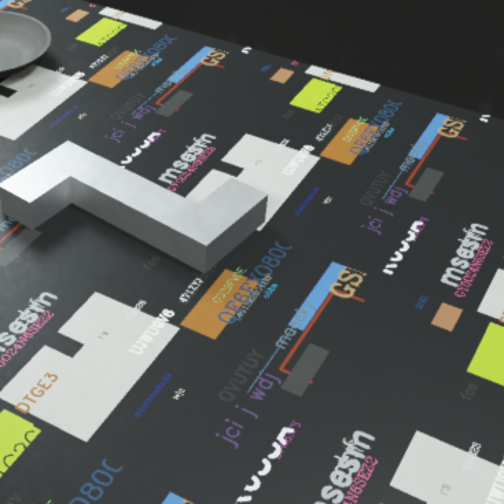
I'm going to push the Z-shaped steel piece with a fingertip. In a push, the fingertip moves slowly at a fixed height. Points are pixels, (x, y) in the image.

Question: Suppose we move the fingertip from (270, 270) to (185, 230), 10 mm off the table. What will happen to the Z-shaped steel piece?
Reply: It slides along with almost no turn.
